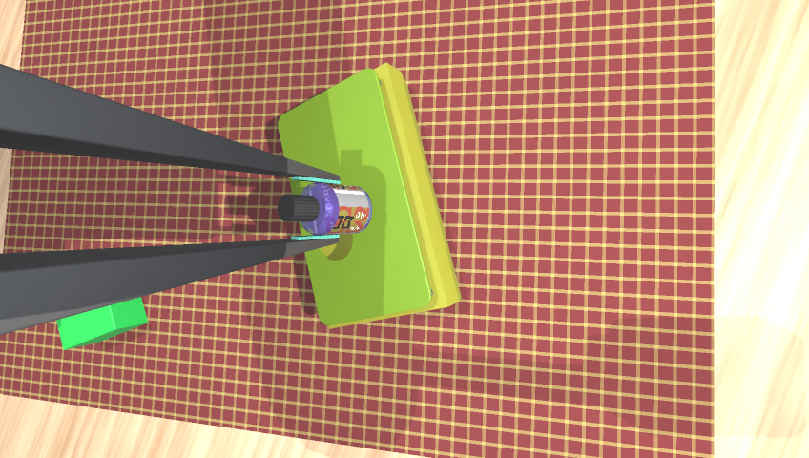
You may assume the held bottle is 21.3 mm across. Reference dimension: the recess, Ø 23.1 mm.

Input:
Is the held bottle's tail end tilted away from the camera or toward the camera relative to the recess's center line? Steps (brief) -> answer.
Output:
Leading end at (357, 209)
30 mm back along its center line: (304, 208)
If it were straight, that would be at (313, 208)
The difference has a component of 9.0 px away from the camera
At about 1.94 px/mm, that's 9.0 / 1.94 = 4.6 mm
Its tail end leans asin(4.6 / 30) = 9° that way, so its leading end points toward the camera
So: Away
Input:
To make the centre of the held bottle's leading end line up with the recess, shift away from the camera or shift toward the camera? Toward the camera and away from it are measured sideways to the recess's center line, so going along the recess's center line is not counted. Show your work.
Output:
Leading end at (357, 209), recess at (334, 238)
Gap along the axis ≈ 10.3 mm
Pushed straight in, it lands at (370, 210)
Its miss has a component of 36.4 px toward the camera
Scale that way ≈ 1.65 px/mm
Offset = 36.4 / 1.65 = 22.1 mm
So: Away
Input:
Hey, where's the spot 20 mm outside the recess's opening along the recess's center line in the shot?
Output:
(307, 240)
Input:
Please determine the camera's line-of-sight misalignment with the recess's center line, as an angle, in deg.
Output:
39
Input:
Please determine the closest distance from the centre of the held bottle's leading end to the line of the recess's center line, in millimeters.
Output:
25.9
